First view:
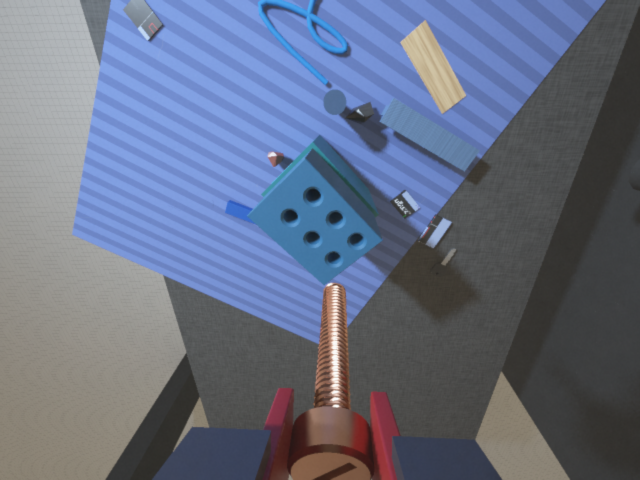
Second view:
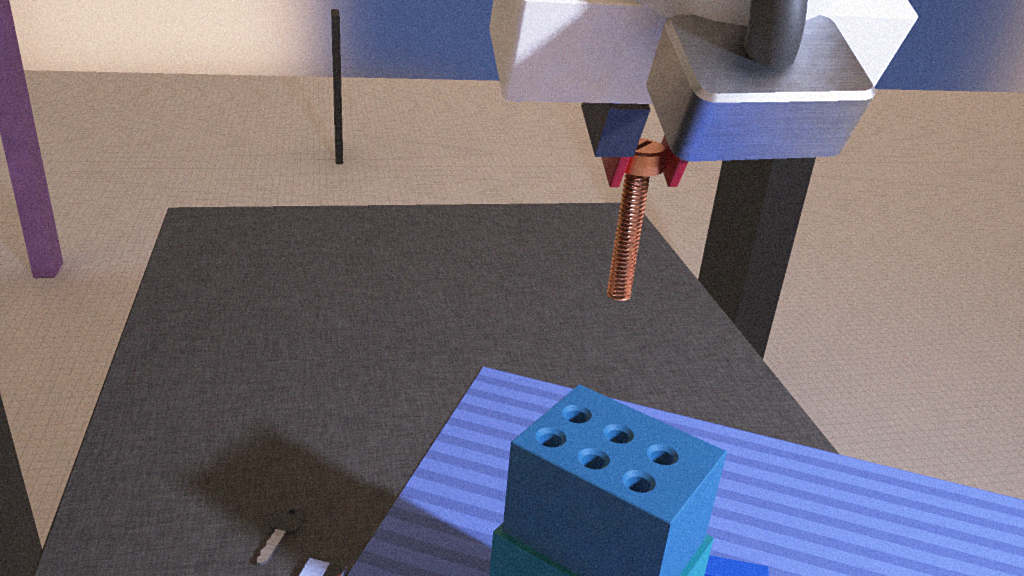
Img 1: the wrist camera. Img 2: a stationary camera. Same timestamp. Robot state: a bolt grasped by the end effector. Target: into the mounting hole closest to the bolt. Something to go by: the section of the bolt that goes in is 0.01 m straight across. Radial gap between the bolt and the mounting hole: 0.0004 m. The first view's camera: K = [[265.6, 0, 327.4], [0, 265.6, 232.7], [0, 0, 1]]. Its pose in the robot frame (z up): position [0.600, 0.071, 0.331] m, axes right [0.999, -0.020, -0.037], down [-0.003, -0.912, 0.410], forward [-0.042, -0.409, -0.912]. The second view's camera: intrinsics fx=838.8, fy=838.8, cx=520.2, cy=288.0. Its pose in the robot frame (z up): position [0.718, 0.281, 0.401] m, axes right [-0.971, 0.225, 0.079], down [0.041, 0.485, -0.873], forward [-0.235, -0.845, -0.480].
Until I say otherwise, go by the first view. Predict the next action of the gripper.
It's lined up and straight, so slide it straight in.
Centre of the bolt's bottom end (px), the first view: [334, 291]
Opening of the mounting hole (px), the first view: [335, 219]
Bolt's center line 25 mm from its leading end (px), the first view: [333, 335]
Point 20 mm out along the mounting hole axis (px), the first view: [335, 230]
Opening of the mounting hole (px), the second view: [593, 458]
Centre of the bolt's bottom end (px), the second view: [618, 295]
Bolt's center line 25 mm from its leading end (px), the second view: [627, 240]
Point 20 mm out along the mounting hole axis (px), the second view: [599, 423]
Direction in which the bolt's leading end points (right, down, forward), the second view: [-0.08, 0.87, 0.48]
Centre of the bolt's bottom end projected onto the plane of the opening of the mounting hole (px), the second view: [593, 458]
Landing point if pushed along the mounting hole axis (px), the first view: [336, 219]

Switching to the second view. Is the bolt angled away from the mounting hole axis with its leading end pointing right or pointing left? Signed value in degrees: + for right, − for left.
0.0
